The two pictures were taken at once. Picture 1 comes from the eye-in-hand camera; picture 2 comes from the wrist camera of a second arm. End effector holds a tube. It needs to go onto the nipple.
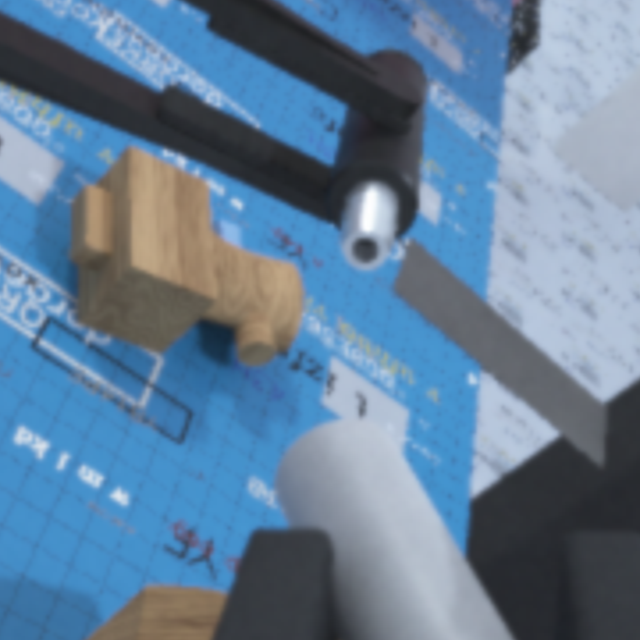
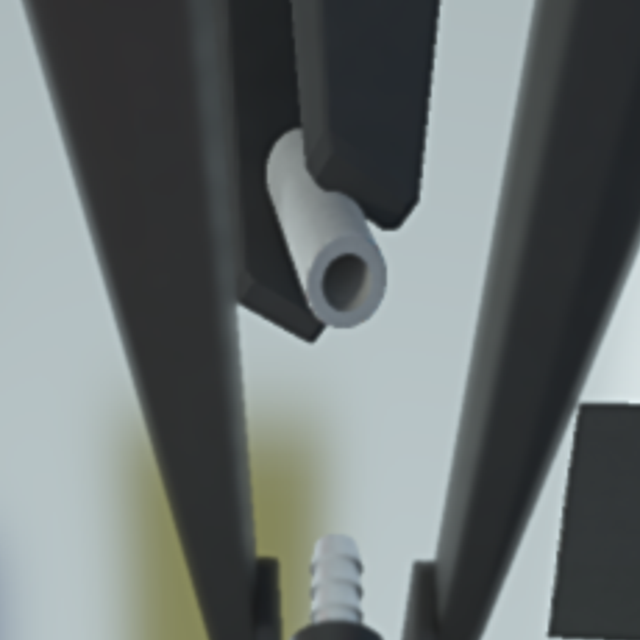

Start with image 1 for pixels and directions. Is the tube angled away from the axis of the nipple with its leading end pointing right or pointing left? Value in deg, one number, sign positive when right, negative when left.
-22
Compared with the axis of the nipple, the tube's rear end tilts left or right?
right
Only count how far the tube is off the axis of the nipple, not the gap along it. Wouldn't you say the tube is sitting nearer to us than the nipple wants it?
No
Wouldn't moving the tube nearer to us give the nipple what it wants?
Yes
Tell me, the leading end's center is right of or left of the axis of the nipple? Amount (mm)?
0 mm
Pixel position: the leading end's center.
(336, 471)
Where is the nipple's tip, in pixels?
(365, 250)
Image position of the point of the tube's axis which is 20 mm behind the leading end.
(407, 608)
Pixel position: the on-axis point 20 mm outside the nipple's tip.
(354, 325)
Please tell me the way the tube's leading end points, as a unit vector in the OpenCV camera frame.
[-0.37, -0.47, 0.80]
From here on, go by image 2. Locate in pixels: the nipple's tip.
(336, 547)
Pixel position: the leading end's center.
(346, 283)
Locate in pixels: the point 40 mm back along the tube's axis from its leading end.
(305, 182)
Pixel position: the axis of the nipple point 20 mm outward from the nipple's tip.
(336, 424)
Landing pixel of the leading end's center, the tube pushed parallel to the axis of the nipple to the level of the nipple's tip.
(347, 552)
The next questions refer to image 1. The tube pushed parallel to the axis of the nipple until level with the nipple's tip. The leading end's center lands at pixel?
(366, 263)
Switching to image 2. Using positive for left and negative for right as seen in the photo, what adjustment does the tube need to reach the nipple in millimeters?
+2 mm
